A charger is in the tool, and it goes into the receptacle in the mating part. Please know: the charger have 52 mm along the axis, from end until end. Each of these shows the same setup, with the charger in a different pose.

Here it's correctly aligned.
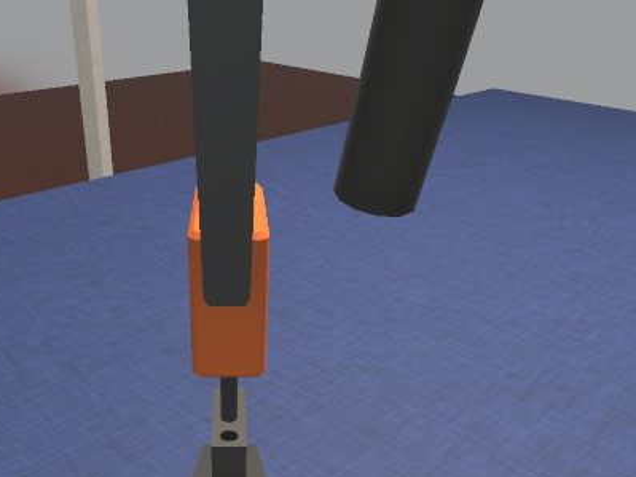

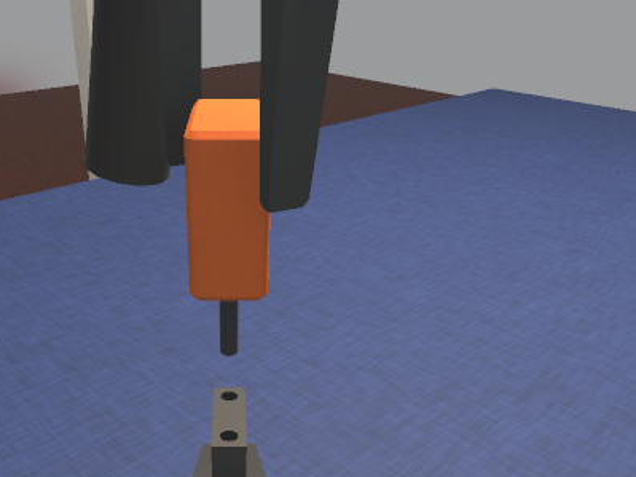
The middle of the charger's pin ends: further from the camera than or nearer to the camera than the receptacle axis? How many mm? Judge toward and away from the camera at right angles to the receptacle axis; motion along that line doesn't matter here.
0.0 mm

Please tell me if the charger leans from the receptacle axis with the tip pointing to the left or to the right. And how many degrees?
0°

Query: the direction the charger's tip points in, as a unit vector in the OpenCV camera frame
[0.00, 0.85, 0.53]
